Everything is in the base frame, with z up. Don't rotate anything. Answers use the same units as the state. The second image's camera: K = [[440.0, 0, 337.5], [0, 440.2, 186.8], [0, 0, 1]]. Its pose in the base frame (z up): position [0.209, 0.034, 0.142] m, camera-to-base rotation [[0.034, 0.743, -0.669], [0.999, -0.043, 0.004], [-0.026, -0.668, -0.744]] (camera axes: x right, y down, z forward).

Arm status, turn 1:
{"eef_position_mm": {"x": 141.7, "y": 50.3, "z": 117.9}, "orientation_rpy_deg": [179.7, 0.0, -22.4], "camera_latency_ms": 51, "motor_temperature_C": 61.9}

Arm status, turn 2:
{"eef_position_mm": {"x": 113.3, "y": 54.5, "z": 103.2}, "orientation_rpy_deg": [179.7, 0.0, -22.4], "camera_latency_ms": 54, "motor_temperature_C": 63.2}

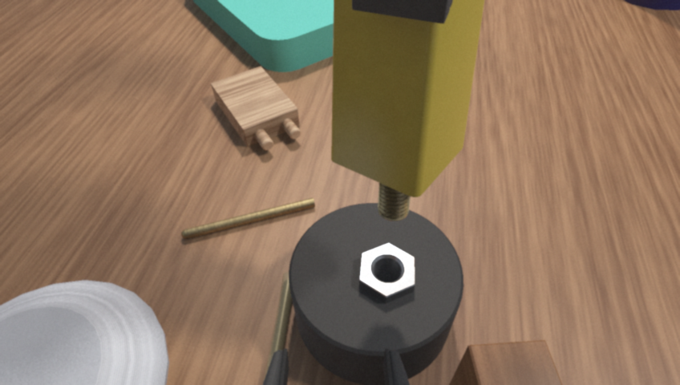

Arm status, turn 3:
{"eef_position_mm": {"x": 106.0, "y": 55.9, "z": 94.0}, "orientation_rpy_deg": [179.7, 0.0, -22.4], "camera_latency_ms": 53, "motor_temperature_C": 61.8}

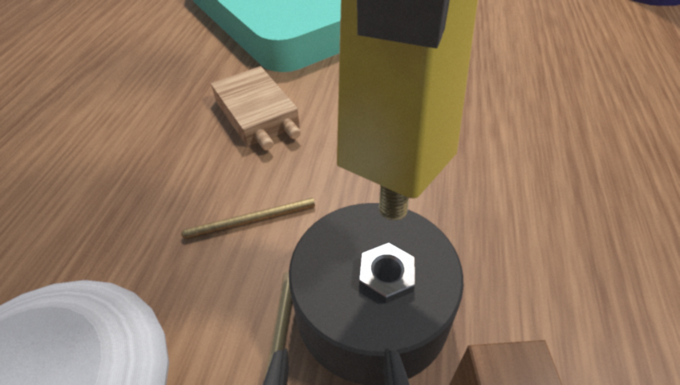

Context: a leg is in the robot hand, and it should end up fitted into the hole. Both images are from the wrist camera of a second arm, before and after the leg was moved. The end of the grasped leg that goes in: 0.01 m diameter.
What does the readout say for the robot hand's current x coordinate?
106.0 mm

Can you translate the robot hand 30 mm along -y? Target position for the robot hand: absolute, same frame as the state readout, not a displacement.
{"x": 106.0, "y": 25.9, "z": 94.0}

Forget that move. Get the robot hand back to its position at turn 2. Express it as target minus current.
{"x": 7.3, "y": -1.4, "z": 9.2}
